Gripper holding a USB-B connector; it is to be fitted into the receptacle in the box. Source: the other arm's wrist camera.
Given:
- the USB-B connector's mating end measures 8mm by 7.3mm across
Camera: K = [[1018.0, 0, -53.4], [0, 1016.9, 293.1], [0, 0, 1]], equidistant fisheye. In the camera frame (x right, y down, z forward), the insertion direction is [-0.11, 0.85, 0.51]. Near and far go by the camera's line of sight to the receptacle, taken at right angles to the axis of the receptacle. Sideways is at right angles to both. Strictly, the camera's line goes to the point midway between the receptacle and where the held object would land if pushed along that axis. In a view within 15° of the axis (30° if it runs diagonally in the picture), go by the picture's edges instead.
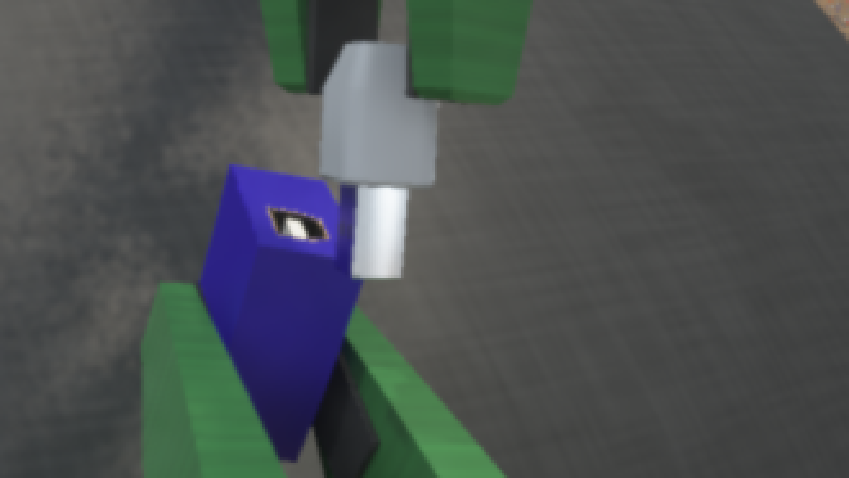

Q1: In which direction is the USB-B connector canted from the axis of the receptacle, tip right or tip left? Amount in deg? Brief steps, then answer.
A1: Tip at (368, 274)
20 mm back along its center line: (378, 122)
If it were straight, that would be at (413, 135)
The difference has a component of 35.8 px left
At about 7.73 px/mm, that's 35.8 / 7.73 = 4.6 mm
Its rear end leans asin(4.6 / 20) = 13° that way, so its tip points right
Final answer: Right, 13°

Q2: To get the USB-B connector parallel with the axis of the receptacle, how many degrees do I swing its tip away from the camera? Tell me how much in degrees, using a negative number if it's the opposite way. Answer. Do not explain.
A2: 16

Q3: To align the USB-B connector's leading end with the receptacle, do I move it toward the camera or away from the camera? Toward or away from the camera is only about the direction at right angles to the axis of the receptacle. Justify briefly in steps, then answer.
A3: Tip at (368, 274), receptacle at (298, 225)
Gap along the axis ≈ 4.2 mm
Pushed straight in, it lands at (359, 301)
Its miss has a component of 52.8 px toward the camera
Scale that way ≈ 2.87 px/mm
Offset = 52.8 / 2.87 = 18.4 mm
Final answer: Away

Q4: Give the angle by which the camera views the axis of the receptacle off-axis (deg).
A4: 67°

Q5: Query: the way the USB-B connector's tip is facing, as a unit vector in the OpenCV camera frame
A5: [-0.02, 0.98, 0.19]

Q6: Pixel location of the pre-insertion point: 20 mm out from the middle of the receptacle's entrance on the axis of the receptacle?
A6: (332, 101)

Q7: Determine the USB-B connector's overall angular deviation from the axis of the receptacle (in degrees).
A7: 21°
